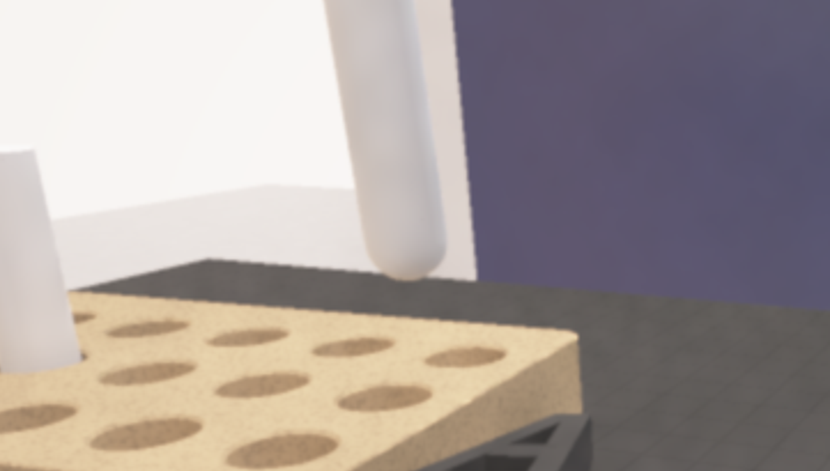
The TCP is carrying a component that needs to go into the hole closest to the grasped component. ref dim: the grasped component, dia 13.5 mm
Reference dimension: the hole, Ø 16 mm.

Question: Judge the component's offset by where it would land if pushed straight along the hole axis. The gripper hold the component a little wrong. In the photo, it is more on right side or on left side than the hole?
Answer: Right side
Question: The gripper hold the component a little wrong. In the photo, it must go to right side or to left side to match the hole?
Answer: Left side
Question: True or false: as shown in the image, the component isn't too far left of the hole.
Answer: True
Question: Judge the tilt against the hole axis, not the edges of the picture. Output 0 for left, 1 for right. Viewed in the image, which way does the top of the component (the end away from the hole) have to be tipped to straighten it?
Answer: 1
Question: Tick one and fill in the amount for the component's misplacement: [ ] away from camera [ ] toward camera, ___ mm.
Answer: Toward camera, 2.9 mm
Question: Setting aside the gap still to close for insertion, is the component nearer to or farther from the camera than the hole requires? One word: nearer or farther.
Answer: nearer
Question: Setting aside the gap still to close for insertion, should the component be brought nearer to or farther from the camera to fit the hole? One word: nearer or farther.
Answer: farther
